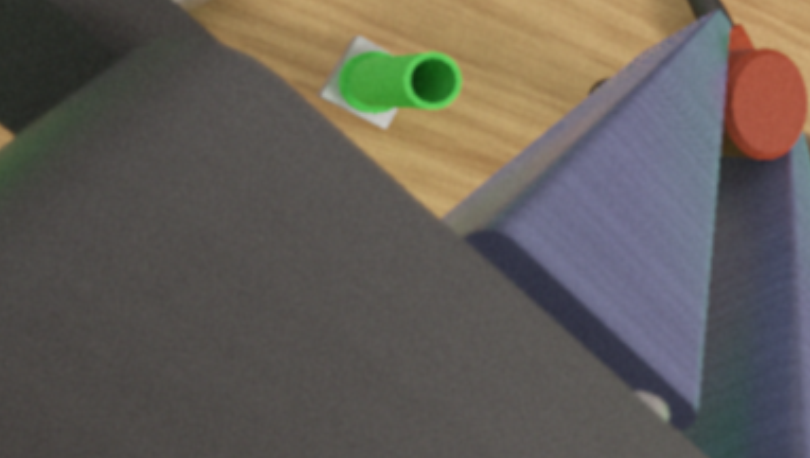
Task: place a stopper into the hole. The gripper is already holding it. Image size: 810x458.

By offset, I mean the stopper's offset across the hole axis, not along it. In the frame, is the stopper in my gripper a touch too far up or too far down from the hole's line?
down
